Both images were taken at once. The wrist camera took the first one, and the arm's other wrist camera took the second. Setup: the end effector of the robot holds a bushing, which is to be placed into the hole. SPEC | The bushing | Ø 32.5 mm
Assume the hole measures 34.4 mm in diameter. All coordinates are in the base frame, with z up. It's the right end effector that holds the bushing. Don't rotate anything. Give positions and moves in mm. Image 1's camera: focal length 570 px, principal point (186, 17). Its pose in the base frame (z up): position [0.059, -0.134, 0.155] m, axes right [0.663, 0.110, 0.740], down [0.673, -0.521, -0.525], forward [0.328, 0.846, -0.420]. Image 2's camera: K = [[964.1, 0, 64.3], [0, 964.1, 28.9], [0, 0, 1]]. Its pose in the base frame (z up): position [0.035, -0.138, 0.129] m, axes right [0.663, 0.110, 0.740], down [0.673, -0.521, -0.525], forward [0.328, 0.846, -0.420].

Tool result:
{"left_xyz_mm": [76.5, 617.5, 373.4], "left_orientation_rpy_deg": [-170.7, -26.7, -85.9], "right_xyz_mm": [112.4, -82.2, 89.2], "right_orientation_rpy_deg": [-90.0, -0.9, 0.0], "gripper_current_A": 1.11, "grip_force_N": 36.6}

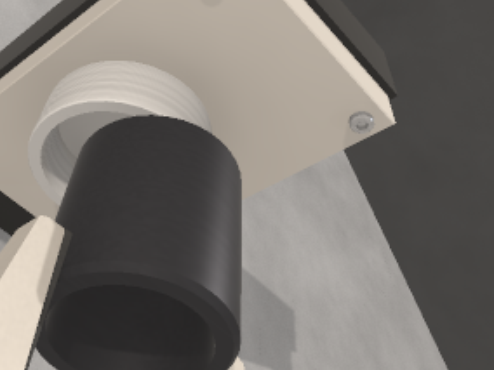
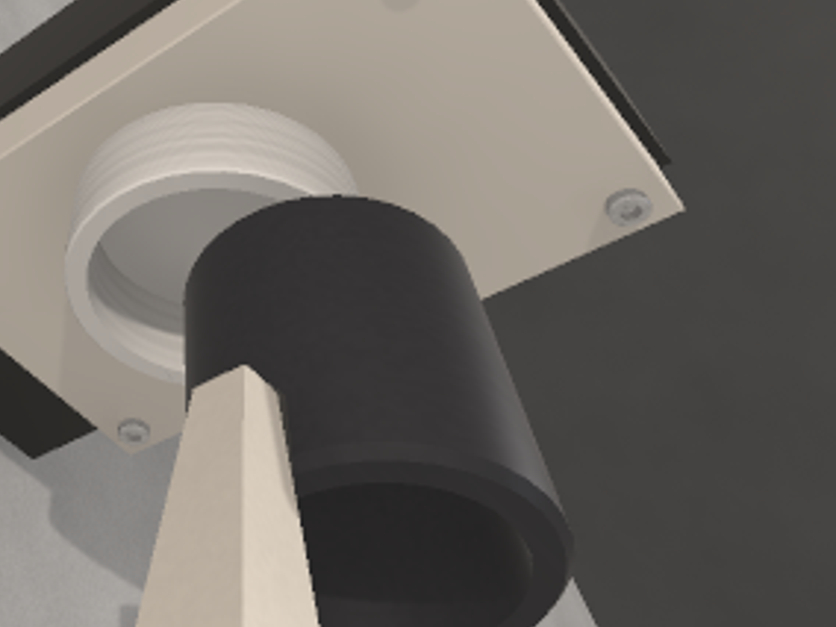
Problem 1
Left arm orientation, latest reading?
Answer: [-170.7, -26.7, -85.9]
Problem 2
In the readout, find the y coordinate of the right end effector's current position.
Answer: -82.2 mm
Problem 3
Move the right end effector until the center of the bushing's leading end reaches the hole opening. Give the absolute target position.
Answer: [112.3, -71.3, 74.1]
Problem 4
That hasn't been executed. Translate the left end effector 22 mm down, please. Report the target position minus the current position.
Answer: [0.0, 0.0, -22.0]
